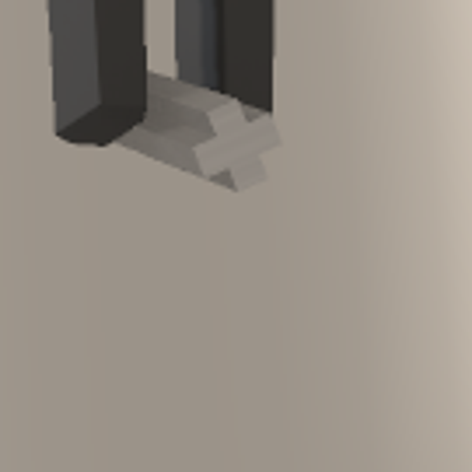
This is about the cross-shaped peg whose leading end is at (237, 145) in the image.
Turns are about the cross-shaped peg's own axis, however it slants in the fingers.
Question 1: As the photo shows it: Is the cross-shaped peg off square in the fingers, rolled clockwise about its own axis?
No
